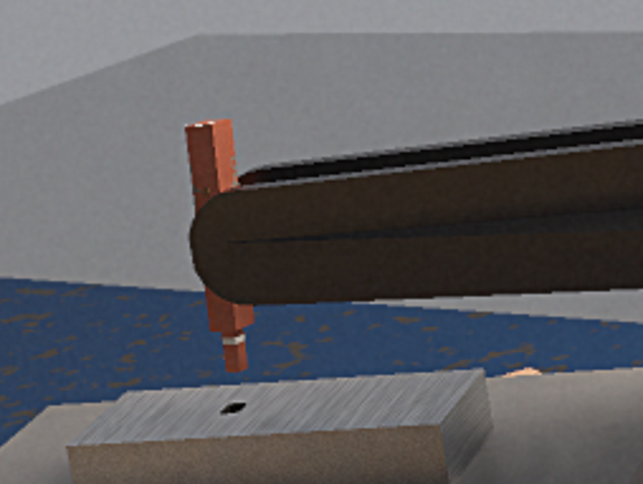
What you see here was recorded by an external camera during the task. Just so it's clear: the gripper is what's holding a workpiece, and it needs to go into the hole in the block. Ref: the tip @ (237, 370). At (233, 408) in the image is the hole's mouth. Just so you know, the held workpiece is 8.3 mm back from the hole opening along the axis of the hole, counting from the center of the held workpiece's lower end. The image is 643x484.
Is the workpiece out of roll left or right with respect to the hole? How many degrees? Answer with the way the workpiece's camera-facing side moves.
Can't tell exactly from this view: somewhere between 29 degrees left and 16 degrees right. A closer look or another angle would help.
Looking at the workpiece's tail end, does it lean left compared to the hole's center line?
no
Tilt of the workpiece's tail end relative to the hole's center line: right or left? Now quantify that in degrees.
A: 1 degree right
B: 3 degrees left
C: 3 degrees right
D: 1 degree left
C
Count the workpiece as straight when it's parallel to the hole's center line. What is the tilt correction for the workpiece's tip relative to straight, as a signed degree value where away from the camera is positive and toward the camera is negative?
+7°
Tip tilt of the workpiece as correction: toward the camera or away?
As correction, the tip should be tilted 7° away from the camera.
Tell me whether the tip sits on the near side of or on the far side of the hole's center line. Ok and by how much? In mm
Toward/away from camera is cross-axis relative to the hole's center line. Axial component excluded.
2.4 mm to the near side
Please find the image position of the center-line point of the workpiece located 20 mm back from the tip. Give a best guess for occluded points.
(225, 270)
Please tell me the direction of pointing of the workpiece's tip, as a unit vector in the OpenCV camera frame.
[0.11, 0.99, 0.10]
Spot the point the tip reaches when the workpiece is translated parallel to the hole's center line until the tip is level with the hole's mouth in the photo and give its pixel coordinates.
(244, 409)
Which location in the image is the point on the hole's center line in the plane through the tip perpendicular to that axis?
(226, 368)
